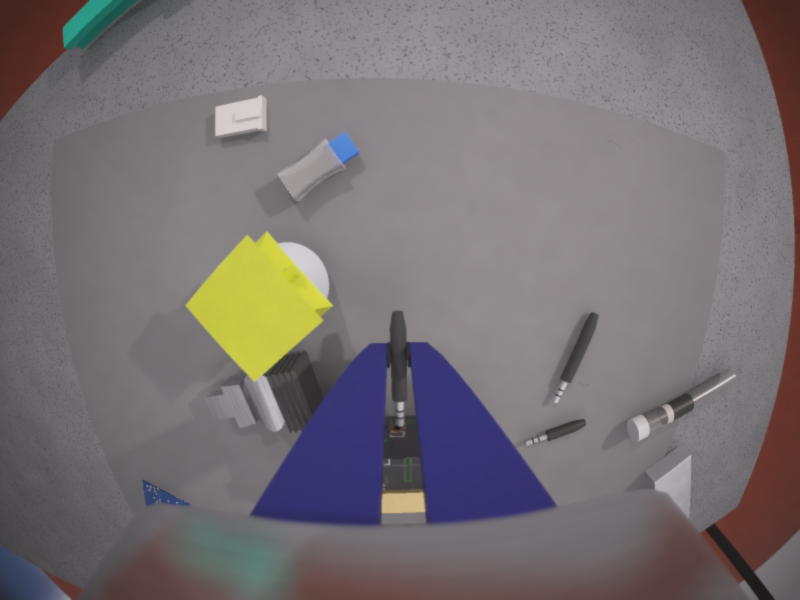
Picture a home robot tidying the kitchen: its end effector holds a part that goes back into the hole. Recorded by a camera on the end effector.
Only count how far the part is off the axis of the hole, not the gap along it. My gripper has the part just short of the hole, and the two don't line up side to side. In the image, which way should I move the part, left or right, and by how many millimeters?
Left, 1.6 mm

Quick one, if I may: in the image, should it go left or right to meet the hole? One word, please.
left

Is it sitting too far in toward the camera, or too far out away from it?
Too far in toward the camera

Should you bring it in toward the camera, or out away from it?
Out away from it
